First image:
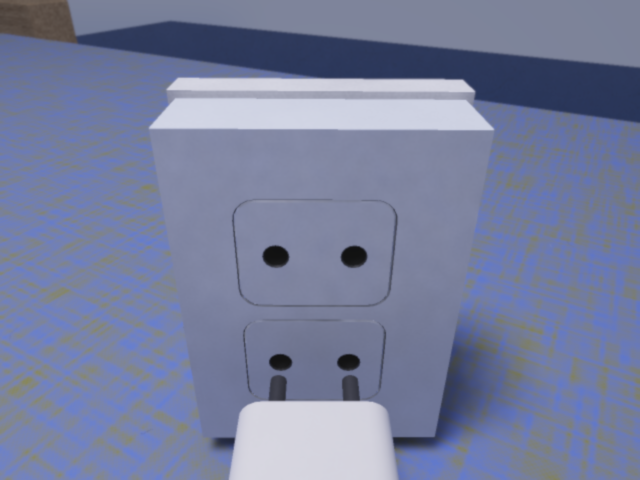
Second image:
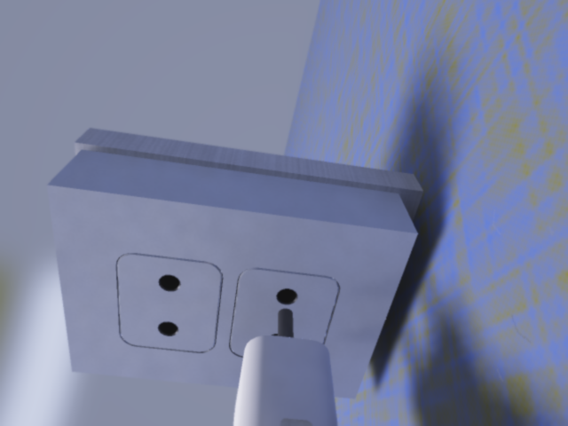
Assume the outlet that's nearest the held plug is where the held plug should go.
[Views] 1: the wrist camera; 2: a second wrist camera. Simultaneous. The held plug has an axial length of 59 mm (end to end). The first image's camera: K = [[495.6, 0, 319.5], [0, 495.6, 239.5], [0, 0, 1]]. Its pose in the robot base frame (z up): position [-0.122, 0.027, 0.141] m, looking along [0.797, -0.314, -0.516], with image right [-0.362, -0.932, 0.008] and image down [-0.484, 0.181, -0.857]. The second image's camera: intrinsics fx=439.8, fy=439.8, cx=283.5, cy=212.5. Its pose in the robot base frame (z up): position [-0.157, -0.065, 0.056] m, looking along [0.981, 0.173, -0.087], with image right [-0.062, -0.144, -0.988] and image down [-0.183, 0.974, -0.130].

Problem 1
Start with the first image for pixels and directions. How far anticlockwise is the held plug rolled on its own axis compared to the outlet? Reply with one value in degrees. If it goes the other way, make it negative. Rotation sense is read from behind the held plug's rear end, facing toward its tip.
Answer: 0
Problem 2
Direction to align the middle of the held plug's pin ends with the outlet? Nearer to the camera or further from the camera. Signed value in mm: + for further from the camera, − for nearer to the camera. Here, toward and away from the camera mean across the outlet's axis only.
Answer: 0.5
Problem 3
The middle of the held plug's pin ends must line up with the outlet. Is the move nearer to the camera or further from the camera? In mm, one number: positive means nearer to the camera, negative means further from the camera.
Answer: -0.5
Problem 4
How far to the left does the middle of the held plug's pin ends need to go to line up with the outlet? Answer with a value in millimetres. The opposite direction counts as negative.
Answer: -0.1
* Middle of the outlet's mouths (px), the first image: [314, 362]
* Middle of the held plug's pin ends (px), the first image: [314, 379]
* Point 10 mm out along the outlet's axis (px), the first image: [314, 390]
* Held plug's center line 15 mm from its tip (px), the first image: [314, 426]
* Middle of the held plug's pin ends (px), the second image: [280, 335]
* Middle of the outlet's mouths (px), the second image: [282, 319]
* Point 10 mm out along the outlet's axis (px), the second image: [282, 344]
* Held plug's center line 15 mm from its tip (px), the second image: [280, 377]
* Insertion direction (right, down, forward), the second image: [-0.01, -0.52, 0.86]
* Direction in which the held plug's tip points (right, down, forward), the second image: [0.00, -0.52, 0.86]
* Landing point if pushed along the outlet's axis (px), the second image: [280, 319]
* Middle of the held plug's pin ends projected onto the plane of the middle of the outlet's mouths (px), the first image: [314, 361]
